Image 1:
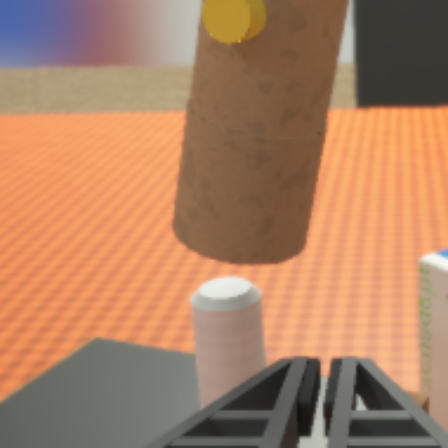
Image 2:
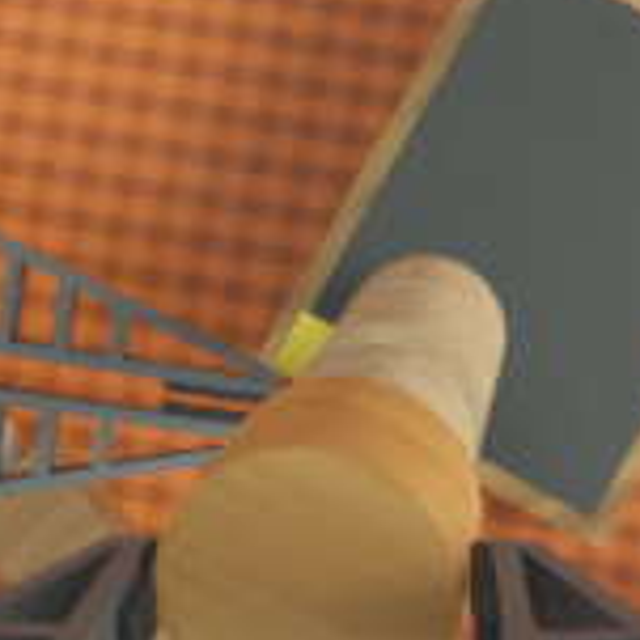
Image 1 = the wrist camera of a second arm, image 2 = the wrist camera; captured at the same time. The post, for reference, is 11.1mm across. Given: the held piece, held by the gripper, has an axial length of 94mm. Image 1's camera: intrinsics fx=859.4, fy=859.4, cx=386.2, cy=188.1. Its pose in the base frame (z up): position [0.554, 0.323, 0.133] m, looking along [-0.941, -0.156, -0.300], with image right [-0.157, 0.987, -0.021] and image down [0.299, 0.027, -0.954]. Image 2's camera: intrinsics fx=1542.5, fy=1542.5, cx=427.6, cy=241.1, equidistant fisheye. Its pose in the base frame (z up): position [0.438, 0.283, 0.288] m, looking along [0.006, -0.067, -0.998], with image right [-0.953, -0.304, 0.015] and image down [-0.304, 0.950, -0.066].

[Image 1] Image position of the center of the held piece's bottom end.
x=239, y=234
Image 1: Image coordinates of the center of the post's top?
x=225, y=287
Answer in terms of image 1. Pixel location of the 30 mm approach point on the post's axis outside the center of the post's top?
x=209, y=98
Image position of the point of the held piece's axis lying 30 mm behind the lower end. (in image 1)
x=269, y=44
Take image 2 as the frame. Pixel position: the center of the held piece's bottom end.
x=425, y=333
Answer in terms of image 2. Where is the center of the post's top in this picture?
x=426, y=312
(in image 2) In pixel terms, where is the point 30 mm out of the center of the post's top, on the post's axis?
x=429, y=307
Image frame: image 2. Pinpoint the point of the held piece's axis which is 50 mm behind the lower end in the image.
x=379, y=435
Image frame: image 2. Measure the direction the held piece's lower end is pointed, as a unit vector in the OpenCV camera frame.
[0.09, -0.14, 0.99]
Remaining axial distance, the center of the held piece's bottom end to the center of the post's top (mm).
8.7 mm
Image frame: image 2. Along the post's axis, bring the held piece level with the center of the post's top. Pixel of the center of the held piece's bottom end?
x=425, y=333
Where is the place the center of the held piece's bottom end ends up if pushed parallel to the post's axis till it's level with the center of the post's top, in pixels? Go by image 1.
x=243, y=286
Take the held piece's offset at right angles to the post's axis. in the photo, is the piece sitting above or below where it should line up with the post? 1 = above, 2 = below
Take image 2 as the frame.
2
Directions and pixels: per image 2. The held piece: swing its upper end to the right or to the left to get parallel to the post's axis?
right
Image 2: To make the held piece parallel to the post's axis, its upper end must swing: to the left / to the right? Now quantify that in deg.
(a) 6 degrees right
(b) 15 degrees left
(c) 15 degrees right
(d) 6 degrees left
a
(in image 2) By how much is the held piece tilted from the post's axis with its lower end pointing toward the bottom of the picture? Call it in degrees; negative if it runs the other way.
-12
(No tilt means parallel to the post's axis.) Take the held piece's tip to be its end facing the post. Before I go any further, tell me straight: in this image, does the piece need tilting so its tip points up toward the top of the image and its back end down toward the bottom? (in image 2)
No
